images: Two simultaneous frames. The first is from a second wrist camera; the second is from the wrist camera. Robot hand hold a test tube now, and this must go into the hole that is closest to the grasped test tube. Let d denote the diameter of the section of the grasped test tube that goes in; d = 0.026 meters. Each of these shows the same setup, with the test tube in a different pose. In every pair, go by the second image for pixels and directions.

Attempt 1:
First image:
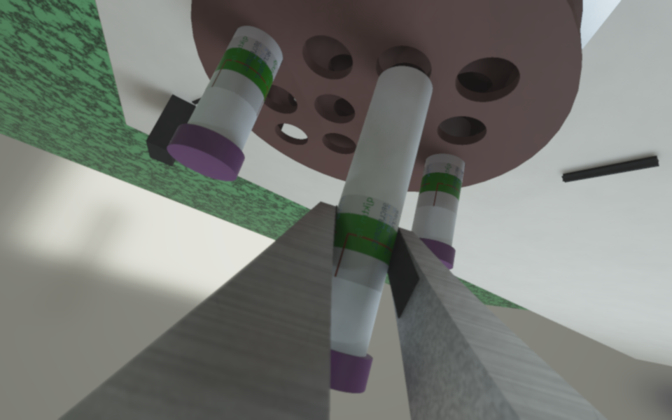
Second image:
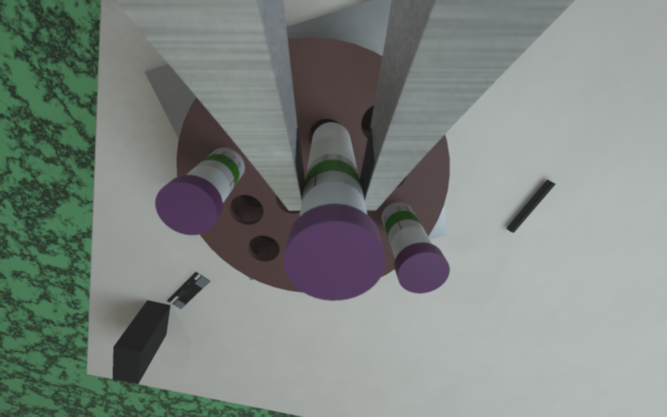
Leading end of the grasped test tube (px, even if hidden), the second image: [331, 141]
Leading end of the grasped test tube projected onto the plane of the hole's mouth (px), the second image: [331, 138]
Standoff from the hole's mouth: 9.0 mm

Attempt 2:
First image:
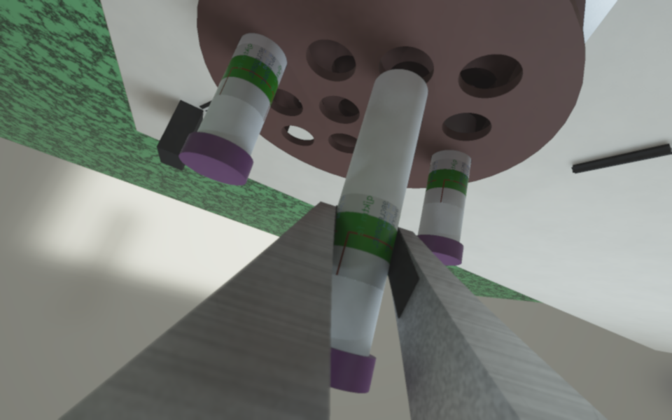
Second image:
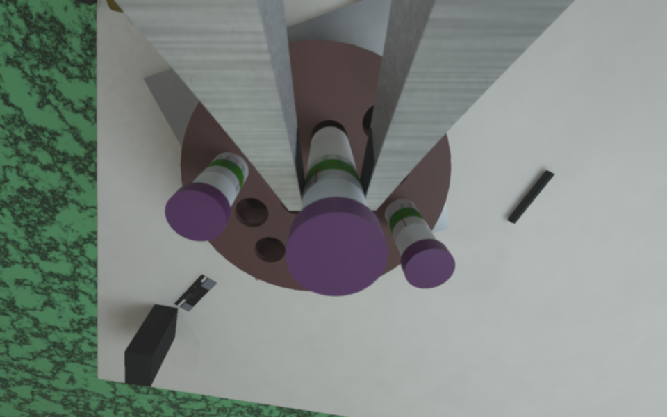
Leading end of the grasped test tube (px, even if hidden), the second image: [329, 145]
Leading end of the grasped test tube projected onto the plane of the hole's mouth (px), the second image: [329, 141]
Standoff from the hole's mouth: 10.4 mm

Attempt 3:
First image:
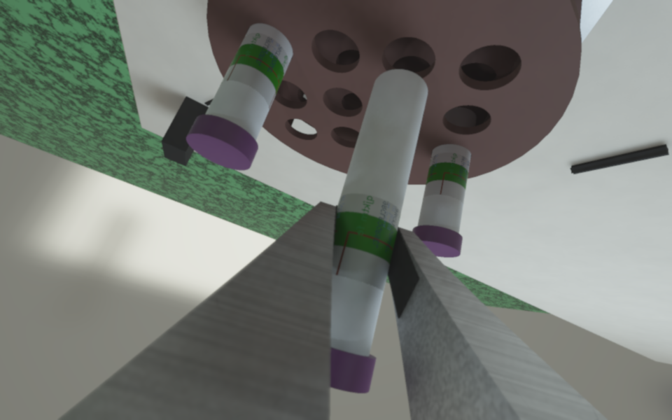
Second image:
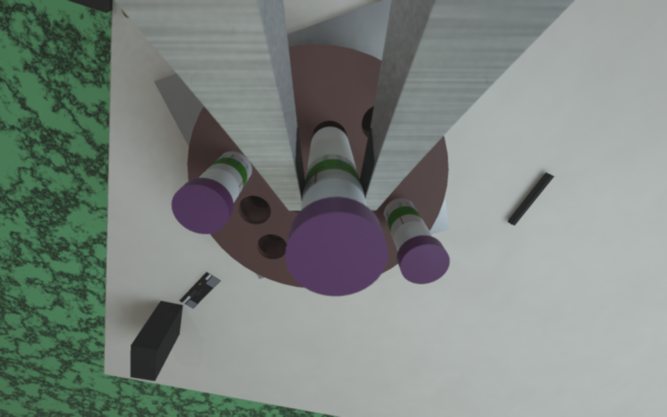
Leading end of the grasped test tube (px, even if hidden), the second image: [329, 145]
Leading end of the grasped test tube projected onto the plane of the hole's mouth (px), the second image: [329, 139]
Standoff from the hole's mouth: 18.5 mm

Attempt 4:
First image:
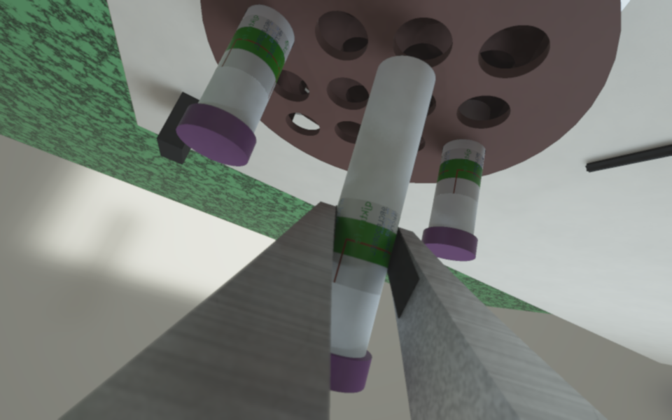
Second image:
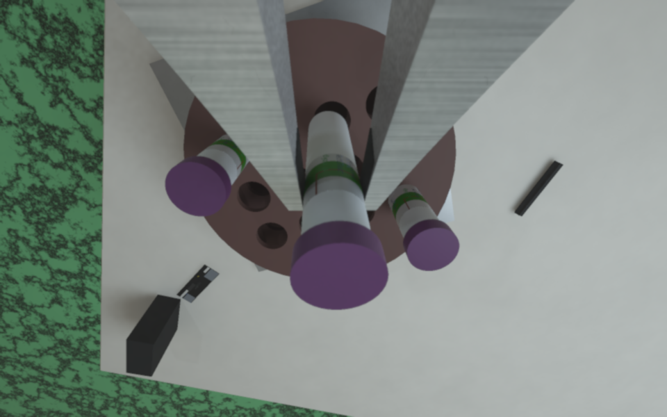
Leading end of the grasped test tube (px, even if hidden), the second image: [328, 130]
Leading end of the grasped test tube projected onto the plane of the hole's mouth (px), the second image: [327, 125]
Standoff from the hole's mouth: 16.3 mm

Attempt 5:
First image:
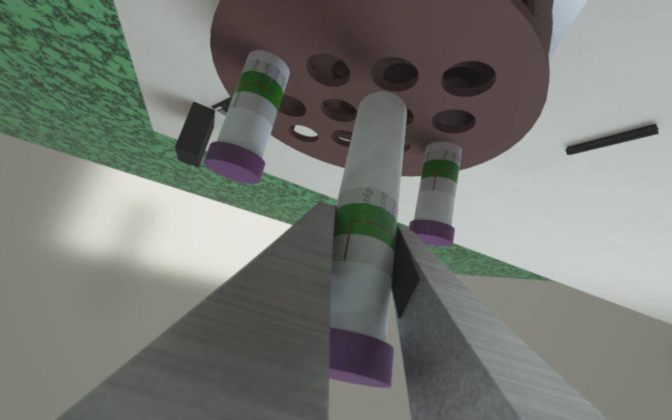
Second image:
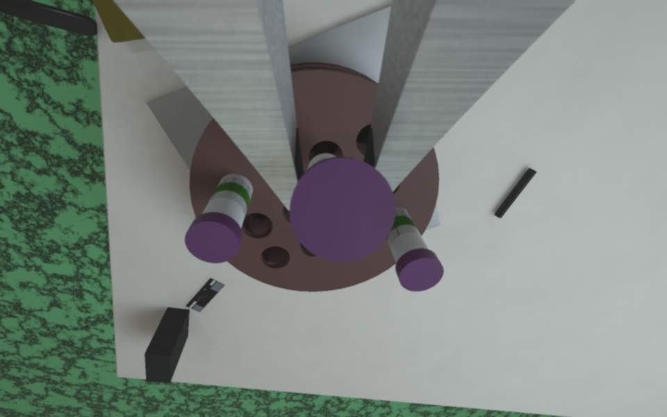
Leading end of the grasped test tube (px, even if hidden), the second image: [325, 171]
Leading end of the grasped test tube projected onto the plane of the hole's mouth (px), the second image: [323, 160]
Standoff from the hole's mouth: 22.6 mm

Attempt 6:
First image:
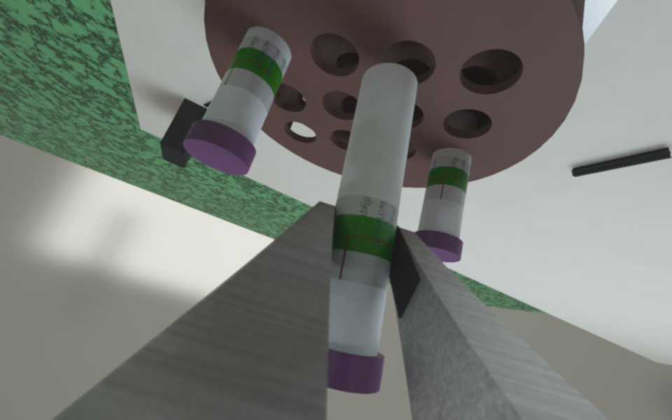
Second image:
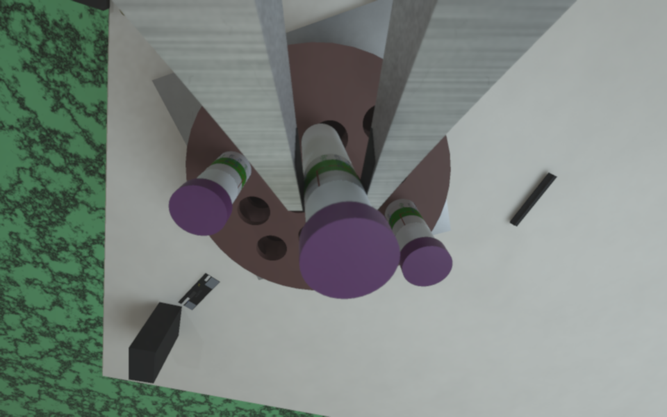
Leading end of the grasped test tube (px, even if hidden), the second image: [320, 142]
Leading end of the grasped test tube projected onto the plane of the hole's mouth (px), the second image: [320, 137]
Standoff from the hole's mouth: 15.5 mm
